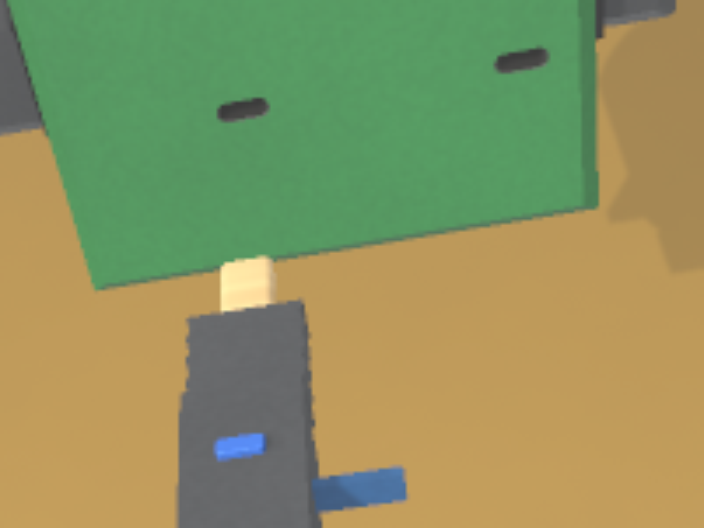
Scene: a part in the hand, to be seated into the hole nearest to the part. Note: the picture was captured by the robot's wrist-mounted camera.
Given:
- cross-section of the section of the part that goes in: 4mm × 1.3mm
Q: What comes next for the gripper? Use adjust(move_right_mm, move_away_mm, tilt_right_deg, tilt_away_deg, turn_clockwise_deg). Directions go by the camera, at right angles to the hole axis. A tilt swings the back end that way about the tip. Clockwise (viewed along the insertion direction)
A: adjust(-0.1, 0.0, 0, 0, 0)

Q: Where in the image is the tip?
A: (247, 266)

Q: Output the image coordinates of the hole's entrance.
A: (242, 110)

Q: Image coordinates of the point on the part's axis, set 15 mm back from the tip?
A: (249, 394)

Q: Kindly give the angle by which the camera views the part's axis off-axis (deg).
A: 34°

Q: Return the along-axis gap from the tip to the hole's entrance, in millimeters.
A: 22 mm

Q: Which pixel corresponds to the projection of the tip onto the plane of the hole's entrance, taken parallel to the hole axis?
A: (243, 110)

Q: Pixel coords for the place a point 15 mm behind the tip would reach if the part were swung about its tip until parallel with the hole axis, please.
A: (249, 395)
